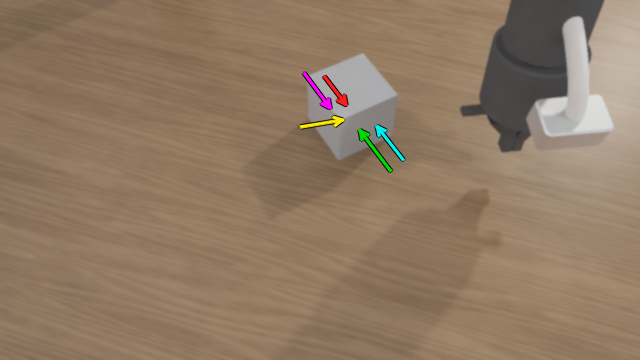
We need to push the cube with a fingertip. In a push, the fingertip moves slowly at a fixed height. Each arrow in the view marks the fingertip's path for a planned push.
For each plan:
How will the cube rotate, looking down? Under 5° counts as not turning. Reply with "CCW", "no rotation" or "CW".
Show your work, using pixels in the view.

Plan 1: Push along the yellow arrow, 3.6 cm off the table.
Center of mass: (350, 107)
Path: (301, 126) to (342, 119)
Looking along the push, its line passes 1.8 cm right of the center of mass.
Pushing on the right turns it counterclockwise.
Answer: CCW
